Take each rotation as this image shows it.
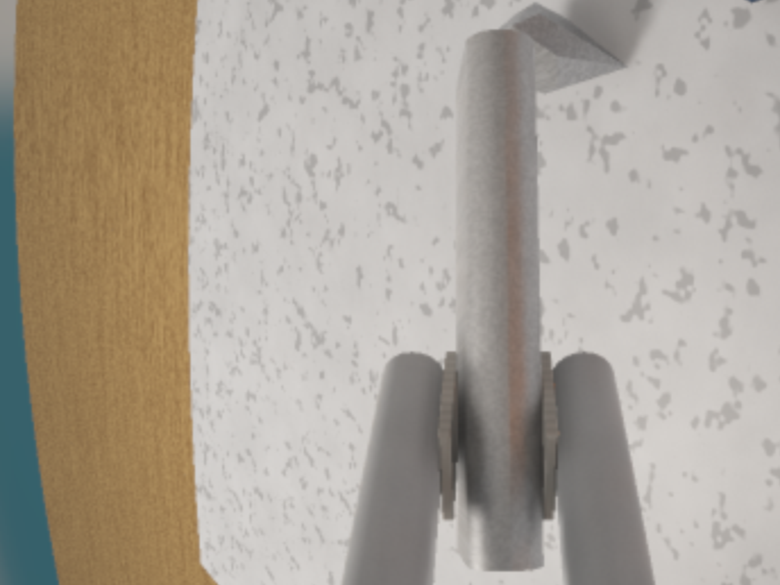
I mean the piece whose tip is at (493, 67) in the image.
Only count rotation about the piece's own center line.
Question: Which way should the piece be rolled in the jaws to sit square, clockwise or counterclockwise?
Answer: counterclockwise
